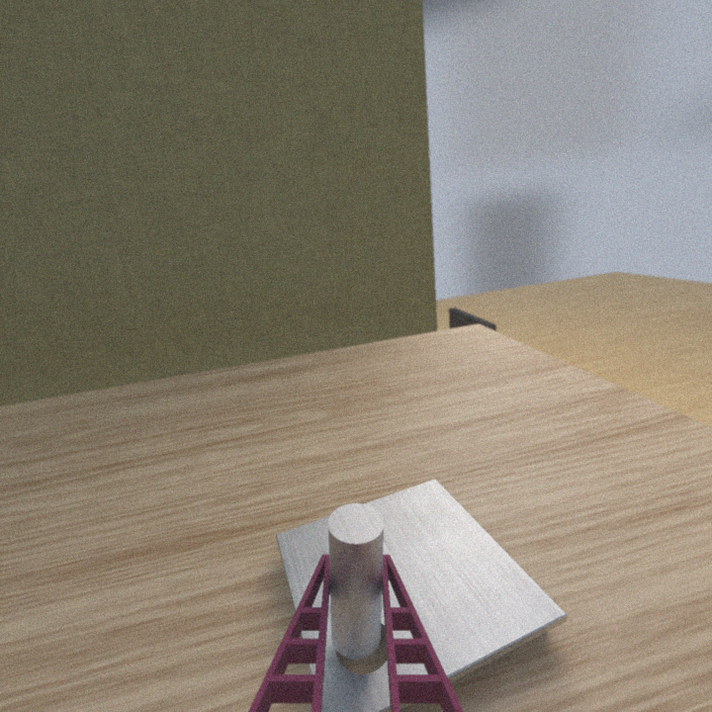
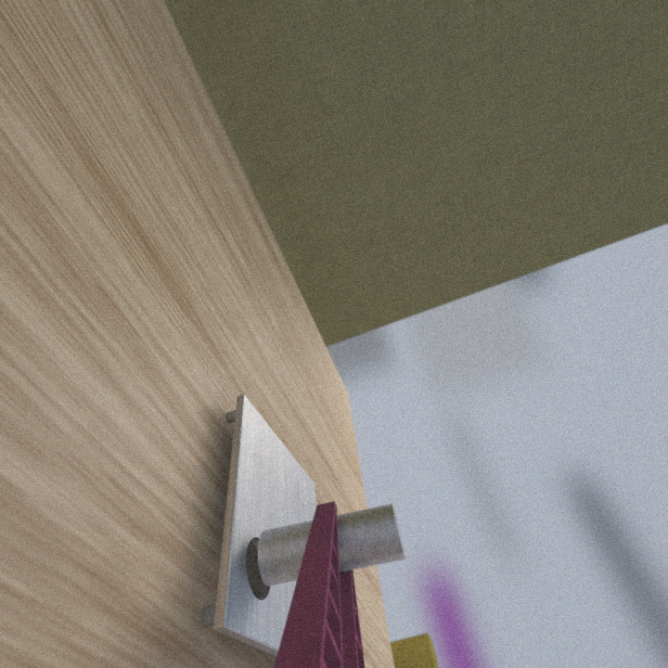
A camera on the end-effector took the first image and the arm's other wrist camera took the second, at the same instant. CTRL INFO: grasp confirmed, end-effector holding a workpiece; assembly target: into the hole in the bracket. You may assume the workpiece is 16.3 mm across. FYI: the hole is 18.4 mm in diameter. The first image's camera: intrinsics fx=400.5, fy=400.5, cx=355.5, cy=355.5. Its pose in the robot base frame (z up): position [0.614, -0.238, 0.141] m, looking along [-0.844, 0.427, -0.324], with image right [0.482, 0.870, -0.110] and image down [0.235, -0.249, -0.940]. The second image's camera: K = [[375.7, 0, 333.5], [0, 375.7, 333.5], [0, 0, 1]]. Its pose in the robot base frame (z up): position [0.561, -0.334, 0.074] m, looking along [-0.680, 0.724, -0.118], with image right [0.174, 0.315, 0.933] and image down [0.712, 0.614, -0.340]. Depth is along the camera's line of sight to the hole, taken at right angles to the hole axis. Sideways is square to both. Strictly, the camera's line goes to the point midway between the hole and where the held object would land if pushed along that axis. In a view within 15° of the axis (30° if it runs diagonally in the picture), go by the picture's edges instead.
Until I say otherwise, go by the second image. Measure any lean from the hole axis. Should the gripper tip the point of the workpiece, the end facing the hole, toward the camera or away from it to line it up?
Away from it
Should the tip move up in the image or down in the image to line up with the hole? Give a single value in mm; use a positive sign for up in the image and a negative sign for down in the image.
-2
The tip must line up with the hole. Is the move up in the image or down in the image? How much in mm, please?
down, 2 mm
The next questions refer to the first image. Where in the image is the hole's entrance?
(363, 644)
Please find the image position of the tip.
(355, 633)
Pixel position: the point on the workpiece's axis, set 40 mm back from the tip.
(355, 535)
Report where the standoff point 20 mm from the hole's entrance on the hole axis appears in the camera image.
(356, 598)
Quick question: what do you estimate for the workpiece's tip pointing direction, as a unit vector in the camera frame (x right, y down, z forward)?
[0.00, 0.95, 0.33]
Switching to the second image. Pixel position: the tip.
(266, 557)
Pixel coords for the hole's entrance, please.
(259, 567)
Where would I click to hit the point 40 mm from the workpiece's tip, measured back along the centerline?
(384, 533)
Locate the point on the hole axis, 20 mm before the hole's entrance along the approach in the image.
(314, 551)
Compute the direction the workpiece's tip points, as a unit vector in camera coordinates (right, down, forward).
[-0.97, 0.24, 0.08]
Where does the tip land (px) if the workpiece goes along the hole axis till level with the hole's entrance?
(257, 560)
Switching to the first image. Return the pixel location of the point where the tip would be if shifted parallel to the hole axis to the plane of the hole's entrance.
(357, 641)
